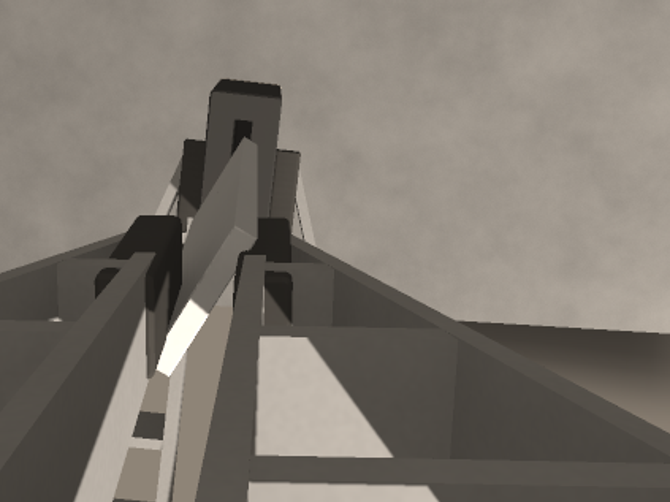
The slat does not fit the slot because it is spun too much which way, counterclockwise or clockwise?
clockwise

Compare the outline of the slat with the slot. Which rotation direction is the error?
Clockwise

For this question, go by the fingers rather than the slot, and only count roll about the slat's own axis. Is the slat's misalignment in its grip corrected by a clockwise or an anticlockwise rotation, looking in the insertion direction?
Anticlockwise

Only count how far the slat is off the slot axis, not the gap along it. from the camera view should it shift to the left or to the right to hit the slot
to the right
